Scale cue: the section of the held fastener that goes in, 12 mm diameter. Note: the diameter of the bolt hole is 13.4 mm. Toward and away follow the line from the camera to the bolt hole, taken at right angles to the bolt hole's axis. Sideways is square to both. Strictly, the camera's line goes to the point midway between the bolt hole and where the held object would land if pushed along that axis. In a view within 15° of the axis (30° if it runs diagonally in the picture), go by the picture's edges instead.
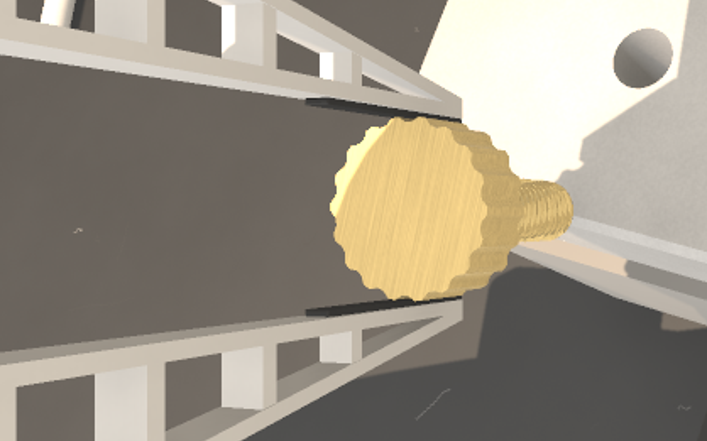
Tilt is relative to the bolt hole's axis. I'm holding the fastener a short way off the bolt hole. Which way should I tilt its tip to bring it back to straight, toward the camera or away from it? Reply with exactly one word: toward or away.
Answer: toward

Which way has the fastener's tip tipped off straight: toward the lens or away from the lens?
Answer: Away from the lens, by 9.3°.

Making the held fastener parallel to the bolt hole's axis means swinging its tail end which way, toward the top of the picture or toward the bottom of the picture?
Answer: Up
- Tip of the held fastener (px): [548, 210]
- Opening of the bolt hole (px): [642, 58]
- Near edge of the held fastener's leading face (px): [569, 226]
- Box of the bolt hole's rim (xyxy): [613, 28, 672, 88]
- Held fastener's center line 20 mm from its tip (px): [491, 209]
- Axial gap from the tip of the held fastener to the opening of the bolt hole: 4 mm
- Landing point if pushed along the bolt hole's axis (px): [557, 215]
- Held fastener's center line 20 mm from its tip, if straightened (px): [493, 180]
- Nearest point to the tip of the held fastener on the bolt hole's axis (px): [634, 50]
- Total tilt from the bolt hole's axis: 15.2°
